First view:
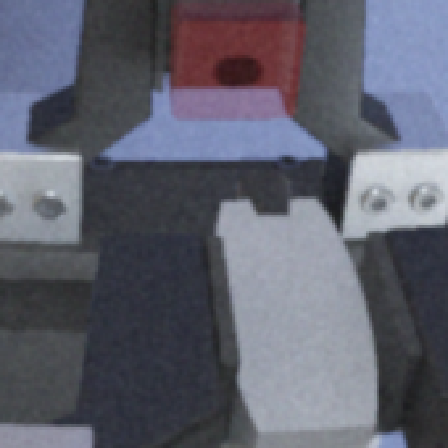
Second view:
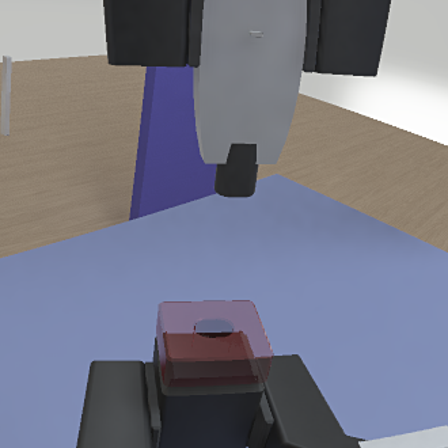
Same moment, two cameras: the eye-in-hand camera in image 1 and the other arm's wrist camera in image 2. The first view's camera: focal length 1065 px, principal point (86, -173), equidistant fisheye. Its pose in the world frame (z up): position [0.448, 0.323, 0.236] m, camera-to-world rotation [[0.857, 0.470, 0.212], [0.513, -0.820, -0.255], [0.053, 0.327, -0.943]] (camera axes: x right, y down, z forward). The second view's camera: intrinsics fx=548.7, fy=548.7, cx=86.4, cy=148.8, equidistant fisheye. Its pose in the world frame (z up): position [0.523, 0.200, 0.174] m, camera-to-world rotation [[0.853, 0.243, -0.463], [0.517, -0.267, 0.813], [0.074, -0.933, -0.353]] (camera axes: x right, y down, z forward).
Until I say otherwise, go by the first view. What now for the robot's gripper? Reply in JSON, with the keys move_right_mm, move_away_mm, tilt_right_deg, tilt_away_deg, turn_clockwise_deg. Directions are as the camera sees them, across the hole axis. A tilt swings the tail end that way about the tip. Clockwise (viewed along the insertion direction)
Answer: {"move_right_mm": 0.0, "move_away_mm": 0.0, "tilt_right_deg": 0, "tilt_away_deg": 0, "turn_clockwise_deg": 0}
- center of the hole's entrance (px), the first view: (237, 72)
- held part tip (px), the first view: (262, 185)
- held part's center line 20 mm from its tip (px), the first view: (287, 307)
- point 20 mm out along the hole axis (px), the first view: (257, 162)
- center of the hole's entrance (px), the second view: (214, 327)
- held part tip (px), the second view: (234, 191)
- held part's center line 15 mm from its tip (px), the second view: (245, 87)
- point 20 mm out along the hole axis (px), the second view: (230, 218)
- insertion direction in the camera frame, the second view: [-0.01, 0.94, 0.35]
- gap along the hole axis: 24.3 mm
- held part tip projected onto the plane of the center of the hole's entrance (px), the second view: (214, 327)
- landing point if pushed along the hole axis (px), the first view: (237, 72)
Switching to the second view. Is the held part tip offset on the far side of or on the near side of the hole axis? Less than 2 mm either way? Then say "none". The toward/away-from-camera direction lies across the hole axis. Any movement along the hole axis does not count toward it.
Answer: none
